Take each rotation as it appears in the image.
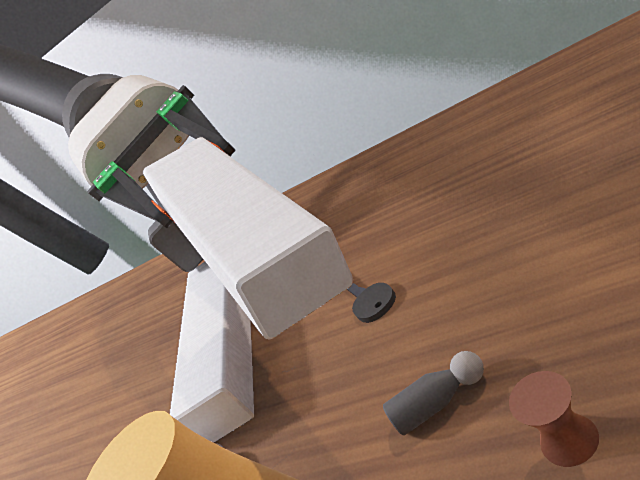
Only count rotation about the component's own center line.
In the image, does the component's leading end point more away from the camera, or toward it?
Toward

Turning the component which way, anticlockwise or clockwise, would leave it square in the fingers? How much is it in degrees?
19° anticlockwise

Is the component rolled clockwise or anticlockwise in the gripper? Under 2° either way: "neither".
Clockwise
